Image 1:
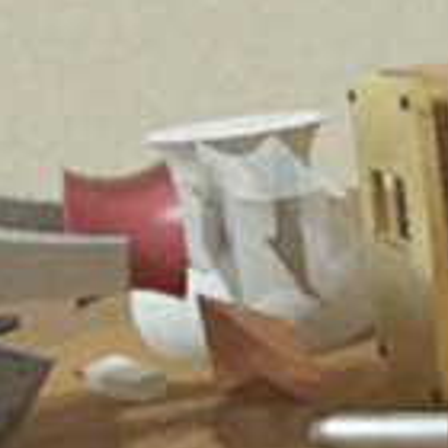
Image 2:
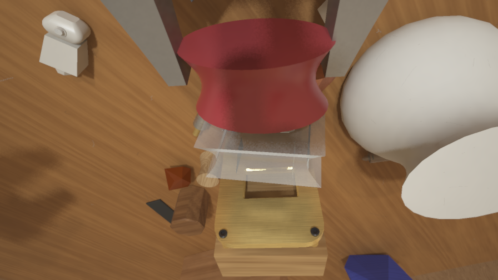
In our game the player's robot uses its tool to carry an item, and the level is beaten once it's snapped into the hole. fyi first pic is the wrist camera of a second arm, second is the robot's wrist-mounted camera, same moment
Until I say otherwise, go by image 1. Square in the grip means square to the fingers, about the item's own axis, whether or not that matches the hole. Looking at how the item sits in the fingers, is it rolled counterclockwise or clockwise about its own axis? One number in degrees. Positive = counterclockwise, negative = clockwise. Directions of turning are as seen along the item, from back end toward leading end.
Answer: -9

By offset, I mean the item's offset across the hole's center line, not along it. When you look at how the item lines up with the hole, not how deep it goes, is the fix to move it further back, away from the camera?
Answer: Yes

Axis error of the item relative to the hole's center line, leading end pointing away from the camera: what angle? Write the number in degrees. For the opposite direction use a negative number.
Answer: 2

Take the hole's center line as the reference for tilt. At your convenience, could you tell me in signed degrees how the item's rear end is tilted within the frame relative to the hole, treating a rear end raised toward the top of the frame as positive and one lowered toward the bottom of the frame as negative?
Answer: +3°

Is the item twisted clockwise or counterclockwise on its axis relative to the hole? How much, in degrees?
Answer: clockwise, 9°

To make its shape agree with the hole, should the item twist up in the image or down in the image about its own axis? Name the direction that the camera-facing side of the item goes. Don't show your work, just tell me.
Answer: up
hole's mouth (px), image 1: (389, 209)
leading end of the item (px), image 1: (337, 210)
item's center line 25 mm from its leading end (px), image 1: (252, 220)
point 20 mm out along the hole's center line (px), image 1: (323, 221)
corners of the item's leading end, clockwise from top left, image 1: (324, 174), (349, 197), (350, 249), (325, 223)
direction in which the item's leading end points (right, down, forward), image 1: [0.97, -0.07, 0.23]
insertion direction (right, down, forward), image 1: [0.97, -0.13, 0.21]
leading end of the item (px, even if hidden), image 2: (267, 168)
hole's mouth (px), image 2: (270, 182)
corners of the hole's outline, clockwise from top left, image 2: (245, 169), (294, 167), (297, 195), (244, 197)
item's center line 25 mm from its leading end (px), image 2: (263, 138)
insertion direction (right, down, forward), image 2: [0.10, 0.73, 0.67]
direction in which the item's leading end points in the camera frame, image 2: [0.12, 0.69, 0.72]
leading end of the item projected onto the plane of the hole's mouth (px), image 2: (268, 185)
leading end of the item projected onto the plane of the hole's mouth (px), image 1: (389, 201)
